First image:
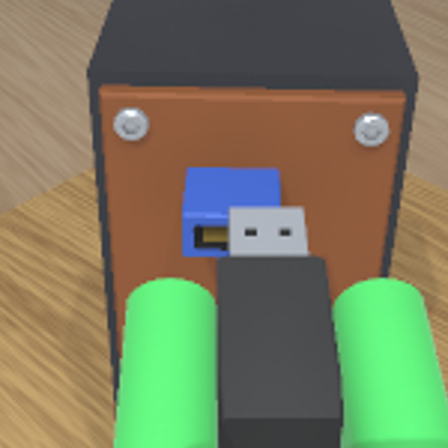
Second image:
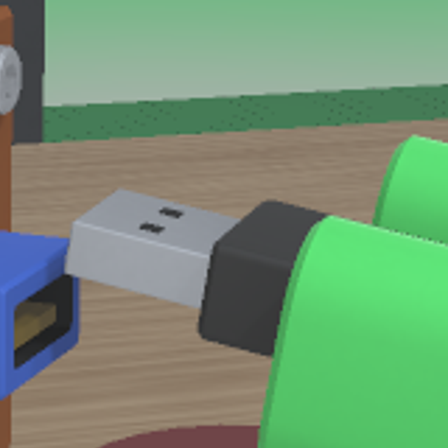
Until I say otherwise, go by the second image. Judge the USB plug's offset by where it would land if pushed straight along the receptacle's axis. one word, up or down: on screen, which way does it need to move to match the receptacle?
down
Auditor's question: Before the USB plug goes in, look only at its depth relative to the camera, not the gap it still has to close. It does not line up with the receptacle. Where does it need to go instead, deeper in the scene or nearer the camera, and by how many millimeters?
Nearer the camera, 3.5 mm
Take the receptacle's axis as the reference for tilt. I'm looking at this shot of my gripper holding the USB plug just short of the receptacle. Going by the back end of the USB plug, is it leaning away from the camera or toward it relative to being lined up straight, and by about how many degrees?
Away from the camera, 5°
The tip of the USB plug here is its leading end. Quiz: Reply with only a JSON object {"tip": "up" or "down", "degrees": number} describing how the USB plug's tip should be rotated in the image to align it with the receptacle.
{"tip": "down", "degrees": 8}
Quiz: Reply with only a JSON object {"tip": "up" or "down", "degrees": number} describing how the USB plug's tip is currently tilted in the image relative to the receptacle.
{"tip": "up", "degrees": 8}
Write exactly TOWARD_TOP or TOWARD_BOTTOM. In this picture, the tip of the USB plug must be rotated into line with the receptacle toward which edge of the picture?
TOWARD_BOTTOM
